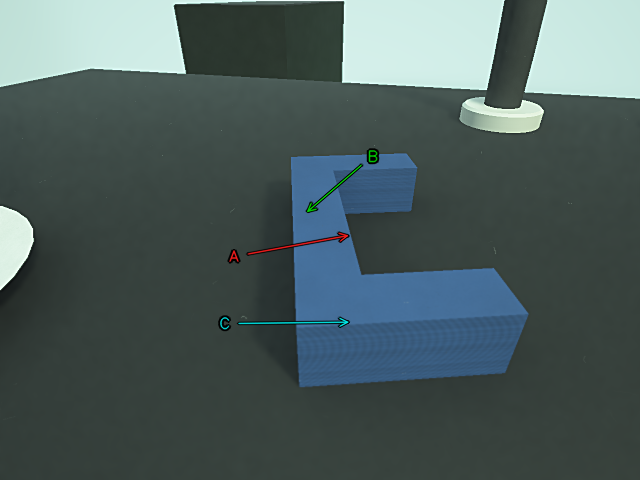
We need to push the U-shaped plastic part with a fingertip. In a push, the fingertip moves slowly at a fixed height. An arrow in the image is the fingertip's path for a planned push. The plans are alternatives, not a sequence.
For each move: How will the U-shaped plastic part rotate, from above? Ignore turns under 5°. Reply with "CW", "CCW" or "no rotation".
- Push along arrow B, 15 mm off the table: CCW
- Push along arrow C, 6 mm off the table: CCW
